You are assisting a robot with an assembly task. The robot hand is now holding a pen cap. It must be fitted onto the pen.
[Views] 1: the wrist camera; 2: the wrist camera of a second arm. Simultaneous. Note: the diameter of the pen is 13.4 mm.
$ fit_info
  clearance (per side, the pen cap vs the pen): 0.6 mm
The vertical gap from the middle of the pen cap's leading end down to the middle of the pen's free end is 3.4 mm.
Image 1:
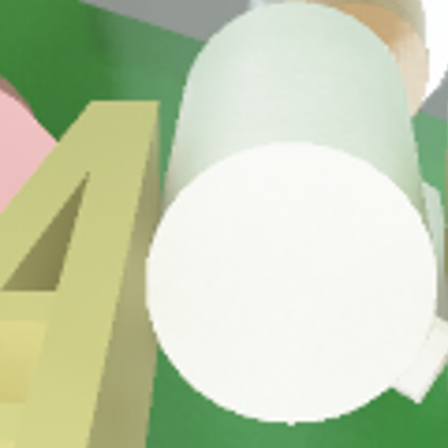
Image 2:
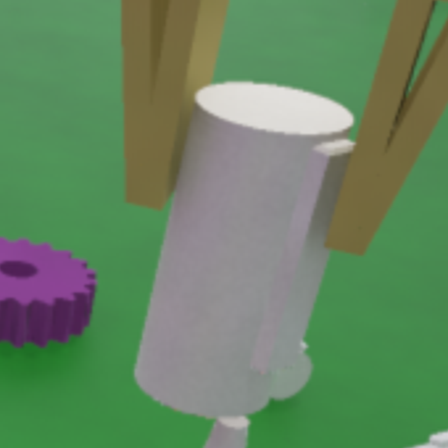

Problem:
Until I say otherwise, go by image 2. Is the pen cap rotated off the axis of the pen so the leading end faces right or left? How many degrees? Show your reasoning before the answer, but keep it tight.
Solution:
Leading end at [201, 384]
30 mm back along its center line: [260, 156]
If it were straight, that would be at [260, 156]
The difference has a component of 0.8 px right
At about 8.84 px/mm, that's 0.8 / 8.84 = 0.1 mm
Its back end leans asin(0.1 / 30) = 0° that way
Answer: 0 deg

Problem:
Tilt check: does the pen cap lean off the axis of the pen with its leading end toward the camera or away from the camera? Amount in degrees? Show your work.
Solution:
If it were straight, the pen cap would be seen about 63° from end-on
It's seen about 63° from end-on
Its back end leans 63 - 63 = 0°
Answer: 0 deg

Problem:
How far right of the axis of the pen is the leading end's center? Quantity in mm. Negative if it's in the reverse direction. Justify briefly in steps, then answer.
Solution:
Leading end at [201, 384], pen at [233, 419]
Gap along the axis ≈ 3.4 mm
Pushed straight on, it lands at [195, 407]
Its miss has a component of 39.6 px left
Scale that way ≈ 7.81 px/mm
Offset = 39.6 / 7.81 = 5.1 mm
Answer: -5.1

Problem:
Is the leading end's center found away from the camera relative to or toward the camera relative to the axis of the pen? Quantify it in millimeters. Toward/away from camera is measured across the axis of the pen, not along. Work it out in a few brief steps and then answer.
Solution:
Image 2: leading end at [201, 384], pen at [233, 419]
Image 1: leading end at [295, 111], pen at [360, 108]
Let g be the gap along the axis, d the offset away from image 2's camera, and s the offset to the right in image 2
s ≈ -5.1 mm
In image 2 it looks 3.5 mm out along the axis: 0.88 g + 0.47 d + 0.01 s = 3.5
In image 1 it looks -0.1 mm out along the axis: 0.29 g - 0.96 d - 0.01 s = -0.1
Solving: g = 3.4 mm, d = 1.2 mm
Answer: Away, 1.2 mm
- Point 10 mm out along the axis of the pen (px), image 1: [363, 147]
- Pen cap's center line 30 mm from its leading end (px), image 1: [292, 250]
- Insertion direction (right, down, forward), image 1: [0.00, -0.12, 0.99]
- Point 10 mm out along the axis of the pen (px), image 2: [252, 351]
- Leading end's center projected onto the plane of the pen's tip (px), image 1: [295, 99]
